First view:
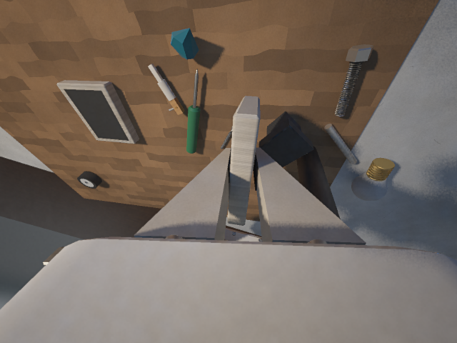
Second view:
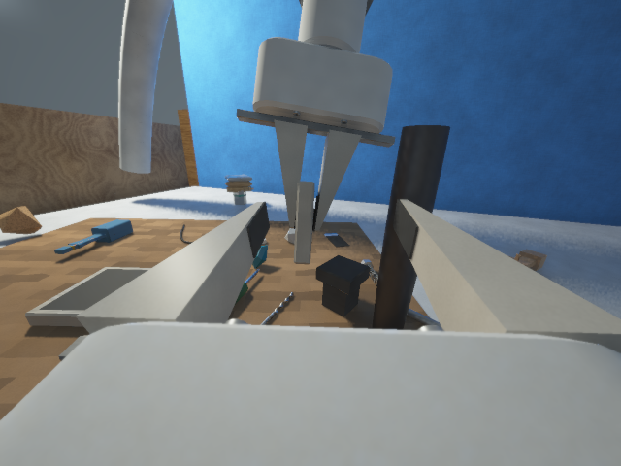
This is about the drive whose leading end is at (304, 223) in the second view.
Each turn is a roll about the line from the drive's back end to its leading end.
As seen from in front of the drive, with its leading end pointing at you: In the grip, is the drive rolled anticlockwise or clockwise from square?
anticlockwise
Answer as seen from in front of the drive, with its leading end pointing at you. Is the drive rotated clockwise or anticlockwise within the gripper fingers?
anticlockwise
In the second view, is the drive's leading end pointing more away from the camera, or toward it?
toward
